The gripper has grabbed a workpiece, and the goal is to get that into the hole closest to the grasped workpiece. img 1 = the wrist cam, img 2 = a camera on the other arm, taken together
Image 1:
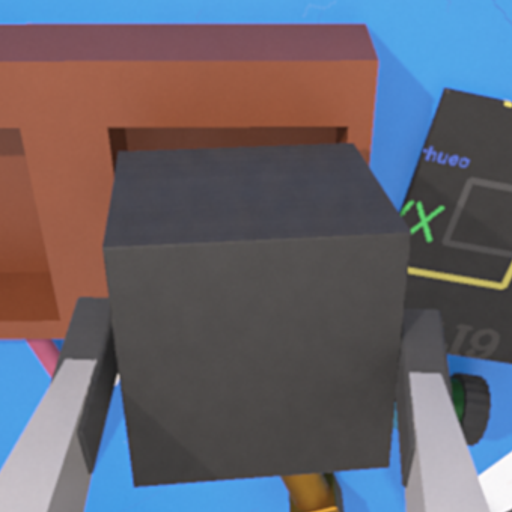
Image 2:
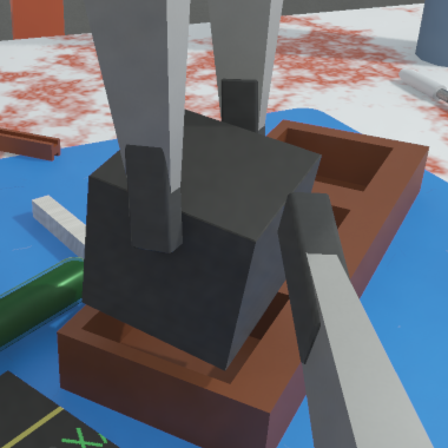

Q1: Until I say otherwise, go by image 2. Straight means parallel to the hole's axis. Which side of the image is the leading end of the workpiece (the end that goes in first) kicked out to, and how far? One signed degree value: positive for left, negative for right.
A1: 5°
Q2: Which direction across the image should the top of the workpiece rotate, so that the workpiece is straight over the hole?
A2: Left
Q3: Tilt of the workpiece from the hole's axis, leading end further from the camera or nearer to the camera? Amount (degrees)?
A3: further, 8°
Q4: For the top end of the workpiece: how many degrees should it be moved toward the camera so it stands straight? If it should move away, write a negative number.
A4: -8°
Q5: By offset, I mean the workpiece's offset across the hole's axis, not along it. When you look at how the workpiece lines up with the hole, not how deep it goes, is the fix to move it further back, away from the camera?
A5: Yes
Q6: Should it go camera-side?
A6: No.
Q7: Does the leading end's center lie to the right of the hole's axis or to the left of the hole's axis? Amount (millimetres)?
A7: left, 0.9 mm
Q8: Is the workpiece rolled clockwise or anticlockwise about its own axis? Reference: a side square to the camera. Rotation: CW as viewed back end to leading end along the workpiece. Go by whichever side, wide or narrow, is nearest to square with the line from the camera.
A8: clockwise
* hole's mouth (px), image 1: (231, 231)
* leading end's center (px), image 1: (240, 254)
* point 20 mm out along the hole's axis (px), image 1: (230, 278)
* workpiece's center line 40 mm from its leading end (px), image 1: (256, 343)
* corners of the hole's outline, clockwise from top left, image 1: (107, 127), (348, 126), (335, 317), (133, 320)
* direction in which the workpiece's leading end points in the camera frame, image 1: [-0.12, -0.53, 0.84]
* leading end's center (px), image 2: (187, 290)
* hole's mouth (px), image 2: (188, 311)
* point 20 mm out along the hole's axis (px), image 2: (191, 262)
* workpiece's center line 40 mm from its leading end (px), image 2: (204, 191)
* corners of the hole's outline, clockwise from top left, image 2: (80, 328), (156, 255), (291, 295), (230, 384)
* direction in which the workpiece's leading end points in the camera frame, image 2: [-0.04, 0.78, 0.63]
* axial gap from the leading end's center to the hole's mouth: 10.2 mm
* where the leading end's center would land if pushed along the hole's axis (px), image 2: (185, 315)
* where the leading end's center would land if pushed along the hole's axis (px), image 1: (241, 231)
